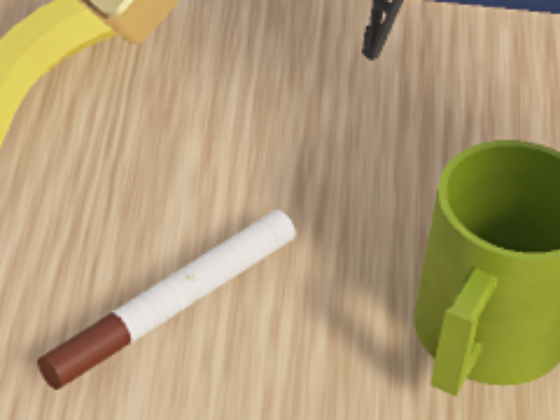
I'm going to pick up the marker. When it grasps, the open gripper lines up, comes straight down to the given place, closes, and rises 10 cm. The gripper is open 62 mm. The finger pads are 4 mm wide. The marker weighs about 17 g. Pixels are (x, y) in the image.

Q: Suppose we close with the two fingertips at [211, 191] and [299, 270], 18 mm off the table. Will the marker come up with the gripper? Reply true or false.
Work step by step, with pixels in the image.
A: Way in: clear.
Between the pads: nothing. They close 2 mm short of it.
Answer: false
